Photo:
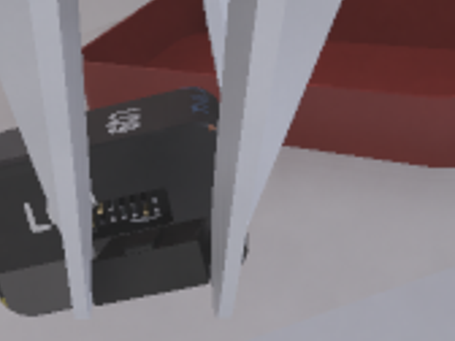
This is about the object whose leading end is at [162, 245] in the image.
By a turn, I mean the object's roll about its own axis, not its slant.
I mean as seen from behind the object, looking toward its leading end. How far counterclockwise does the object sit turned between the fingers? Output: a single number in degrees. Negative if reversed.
+16
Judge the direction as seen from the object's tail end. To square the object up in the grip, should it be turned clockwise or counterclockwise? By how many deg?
16° clockwise
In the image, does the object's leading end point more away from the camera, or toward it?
away
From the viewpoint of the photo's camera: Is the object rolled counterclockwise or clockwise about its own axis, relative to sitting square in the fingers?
counterclockwise
